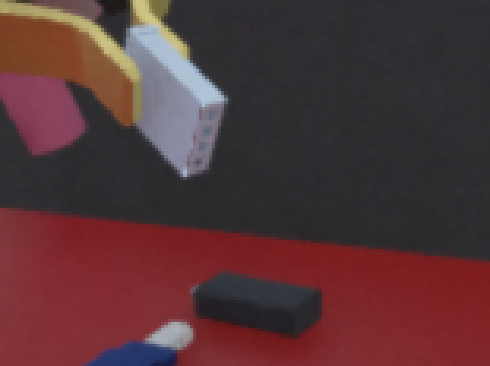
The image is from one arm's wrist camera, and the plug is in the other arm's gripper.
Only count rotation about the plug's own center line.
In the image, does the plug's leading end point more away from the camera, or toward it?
Toward
